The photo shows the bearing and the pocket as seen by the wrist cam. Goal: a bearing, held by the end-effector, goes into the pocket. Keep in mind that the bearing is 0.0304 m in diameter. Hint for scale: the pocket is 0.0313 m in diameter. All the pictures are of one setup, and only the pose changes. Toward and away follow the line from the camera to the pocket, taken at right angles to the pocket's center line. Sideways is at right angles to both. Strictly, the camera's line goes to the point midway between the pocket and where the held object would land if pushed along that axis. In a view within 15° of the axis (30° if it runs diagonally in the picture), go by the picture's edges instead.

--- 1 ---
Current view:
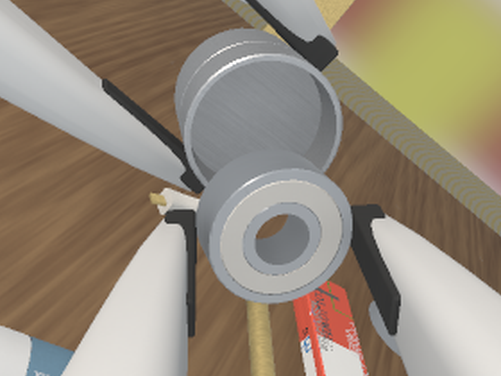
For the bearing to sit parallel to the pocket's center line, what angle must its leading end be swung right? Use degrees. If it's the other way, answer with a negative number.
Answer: 6.6

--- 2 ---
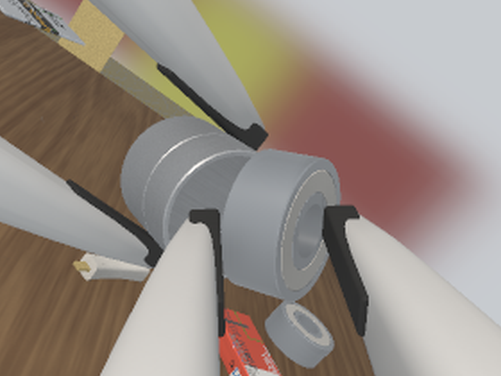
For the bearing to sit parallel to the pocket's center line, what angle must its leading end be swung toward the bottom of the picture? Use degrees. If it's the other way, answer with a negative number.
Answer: -22.3
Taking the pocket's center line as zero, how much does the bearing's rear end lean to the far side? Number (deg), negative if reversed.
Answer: 22.7

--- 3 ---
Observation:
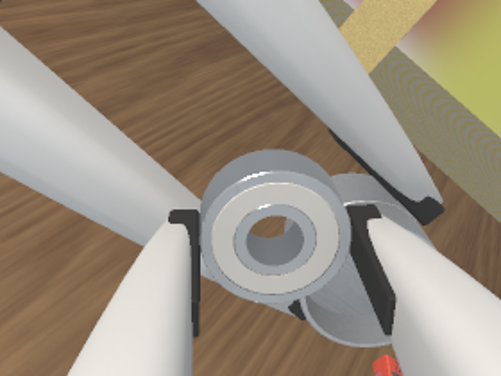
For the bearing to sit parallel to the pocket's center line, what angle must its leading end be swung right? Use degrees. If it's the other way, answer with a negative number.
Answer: 0.0
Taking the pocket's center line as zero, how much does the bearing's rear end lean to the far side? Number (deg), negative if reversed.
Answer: 0.0

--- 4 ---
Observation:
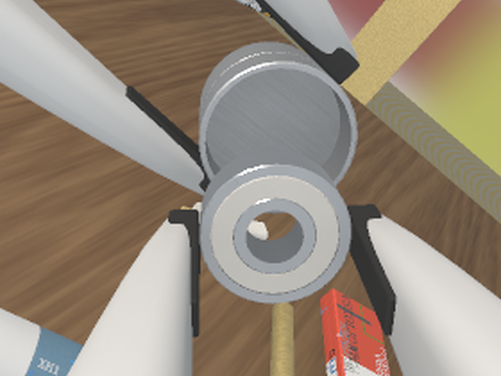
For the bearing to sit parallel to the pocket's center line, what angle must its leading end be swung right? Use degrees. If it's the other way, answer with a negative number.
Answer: -0.3
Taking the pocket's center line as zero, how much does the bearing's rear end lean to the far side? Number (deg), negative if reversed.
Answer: -2.3

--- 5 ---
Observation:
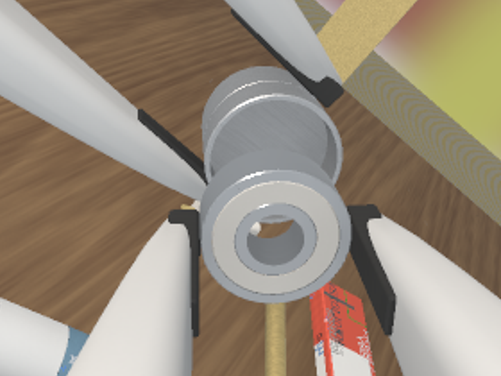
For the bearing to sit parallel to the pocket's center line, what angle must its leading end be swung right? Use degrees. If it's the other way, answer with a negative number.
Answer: 0.0
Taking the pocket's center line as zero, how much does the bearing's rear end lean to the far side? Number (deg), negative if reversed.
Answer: 0.0

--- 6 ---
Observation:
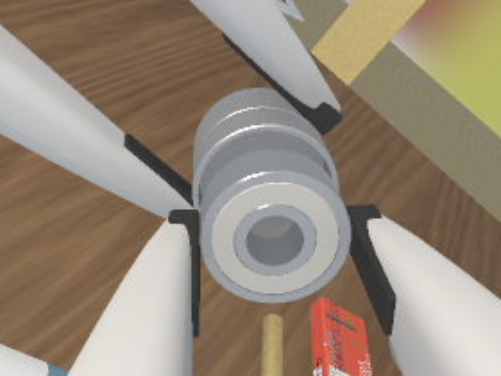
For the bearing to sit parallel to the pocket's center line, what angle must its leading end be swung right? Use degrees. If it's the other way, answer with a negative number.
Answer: 0.0
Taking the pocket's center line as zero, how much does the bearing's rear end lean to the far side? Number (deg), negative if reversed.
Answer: 0.0
